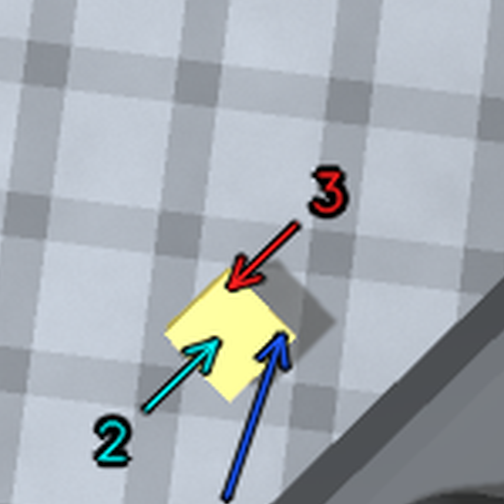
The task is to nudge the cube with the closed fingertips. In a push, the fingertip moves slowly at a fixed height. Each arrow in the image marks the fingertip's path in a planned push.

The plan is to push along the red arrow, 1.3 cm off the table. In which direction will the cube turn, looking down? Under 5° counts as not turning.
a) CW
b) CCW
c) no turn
b
